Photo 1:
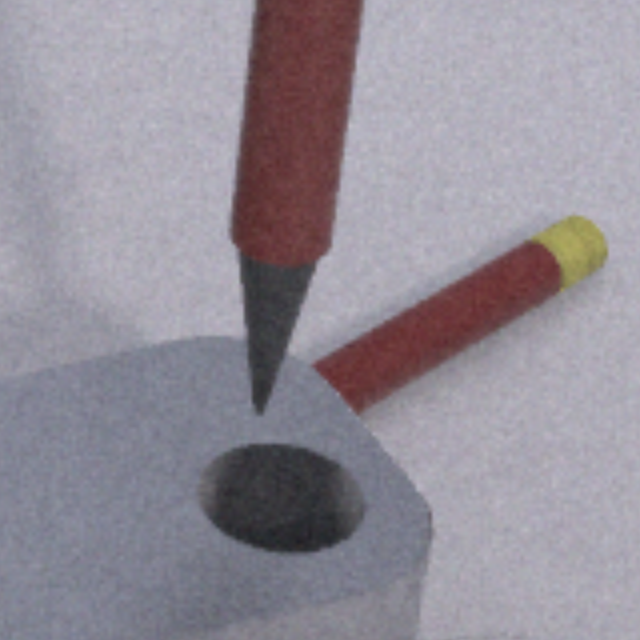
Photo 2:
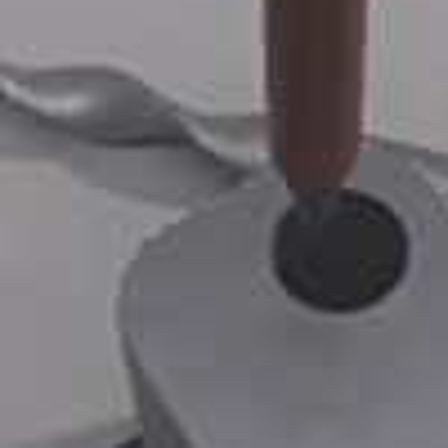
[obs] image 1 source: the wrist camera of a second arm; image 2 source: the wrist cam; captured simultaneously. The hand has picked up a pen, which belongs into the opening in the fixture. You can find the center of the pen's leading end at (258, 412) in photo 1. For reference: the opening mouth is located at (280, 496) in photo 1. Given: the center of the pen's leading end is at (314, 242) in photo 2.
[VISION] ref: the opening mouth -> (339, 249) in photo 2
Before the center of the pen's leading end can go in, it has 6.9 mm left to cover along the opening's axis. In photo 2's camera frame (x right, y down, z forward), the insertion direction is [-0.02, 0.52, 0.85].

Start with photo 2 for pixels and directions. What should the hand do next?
Move the pen 2.6 mm right and 2.9 mm farther from the camera. Then push it straight in.
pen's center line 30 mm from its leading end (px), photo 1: (294, 124)
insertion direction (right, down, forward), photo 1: [-0.05, 0.87, 0.50]
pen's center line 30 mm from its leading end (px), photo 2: (314, 80)
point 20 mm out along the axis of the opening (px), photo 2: (342, 152)
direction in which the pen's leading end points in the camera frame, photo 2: [-0.02, 0.52, 0.85]
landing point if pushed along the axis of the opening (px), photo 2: (314, 273)
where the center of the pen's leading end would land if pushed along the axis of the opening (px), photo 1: (251, 473)
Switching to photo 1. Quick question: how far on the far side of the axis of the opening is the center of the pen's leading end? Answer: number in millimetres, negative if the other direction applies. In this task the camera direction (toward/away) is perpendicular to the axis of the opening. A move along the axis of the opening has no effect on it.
+2.7
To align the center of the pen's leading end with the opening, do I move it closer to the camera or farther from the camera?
closer
